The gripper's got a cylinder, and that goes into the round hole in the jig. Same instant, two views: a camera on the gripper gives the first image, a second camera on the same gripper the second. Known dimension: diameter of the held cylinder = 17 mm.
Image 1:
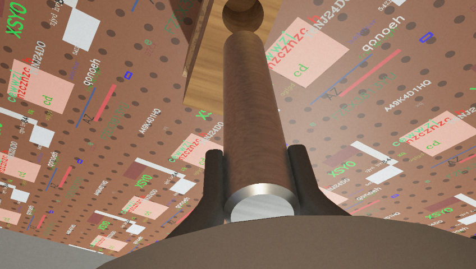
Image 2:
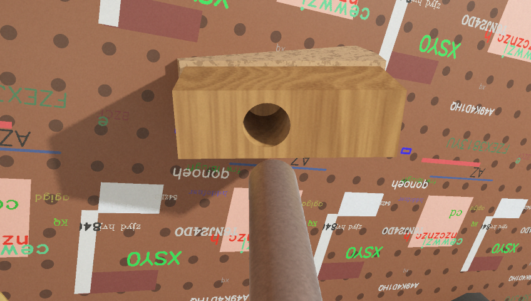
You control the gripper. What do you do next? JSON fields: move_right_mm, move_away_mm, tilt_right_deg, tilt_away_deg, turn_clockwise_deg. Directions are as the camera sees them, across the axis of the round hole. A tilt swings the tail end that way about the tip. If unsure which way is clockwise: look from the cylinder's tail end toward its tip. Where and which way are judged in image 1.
{"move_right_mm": 1.9, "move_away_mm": 0.7, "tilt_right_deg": 0, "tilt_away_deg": 0, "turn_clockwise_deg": 0}
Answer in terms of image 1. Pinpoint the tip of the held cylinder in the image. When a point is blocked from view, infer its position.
(243, 48)
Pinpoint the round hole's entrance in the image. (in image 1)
(243, 15)
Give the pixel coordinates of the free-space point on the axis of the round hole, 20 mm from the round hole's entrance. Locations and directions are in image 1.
(245, 28)
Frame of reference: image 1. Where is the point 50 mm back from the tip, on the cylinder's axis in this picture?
(250, 111)
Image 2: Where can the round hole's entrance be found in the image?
(266, 125)
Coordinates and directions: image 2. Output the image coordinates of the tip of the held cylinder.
(272, 178)
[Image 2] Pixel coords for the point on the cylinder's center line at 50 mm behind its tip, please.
(282, 276)
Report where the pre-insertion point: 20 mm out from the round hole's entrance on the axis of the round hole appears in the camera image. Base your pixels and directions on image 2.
(268, 144)
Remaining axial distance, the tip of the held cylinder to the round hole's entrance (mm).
45 mm
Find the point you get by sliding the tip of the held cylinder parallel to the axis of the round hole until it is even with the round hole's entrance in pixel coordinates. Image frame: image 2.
(267, 129)
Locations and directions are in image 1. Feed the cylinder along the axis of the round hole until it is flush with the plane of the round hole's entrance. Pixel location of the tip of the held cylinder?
(239, 14)
